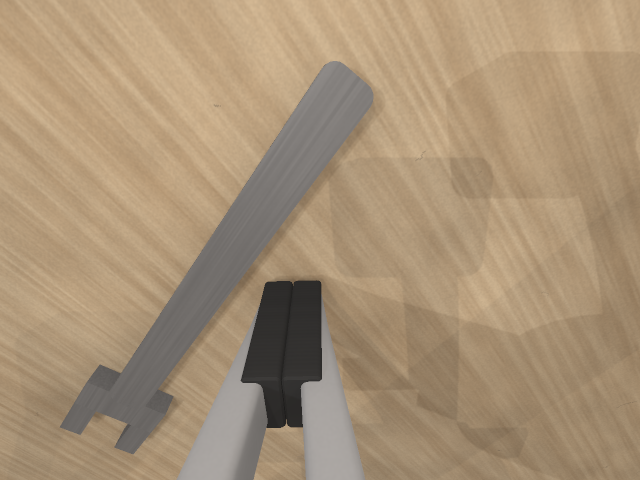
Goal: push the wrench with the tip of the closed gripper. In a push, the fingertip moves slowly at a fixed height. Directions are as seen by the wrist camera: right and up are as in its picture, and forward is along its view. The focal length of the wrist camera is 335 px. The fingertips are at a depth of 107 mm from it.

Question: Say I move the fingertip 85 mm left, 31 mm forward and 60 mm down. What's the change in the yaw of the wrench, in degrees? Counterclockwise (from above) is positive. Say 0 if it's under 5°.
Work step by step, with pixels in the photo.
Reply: The push goes from [294, 301] to [92, 433].
In the photo, it goes mostly left.
The center of mass is at [183, 318].
The push's line passes below the center of mass.
Pushing left, below the center of mass, turns it clockwise.
Answer: -16

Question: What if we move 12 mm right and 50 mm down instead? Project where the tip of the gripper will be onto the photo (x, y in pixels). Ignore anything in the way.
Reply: [332, 457]

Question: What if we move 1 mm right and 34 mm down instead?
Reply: [298, 409]
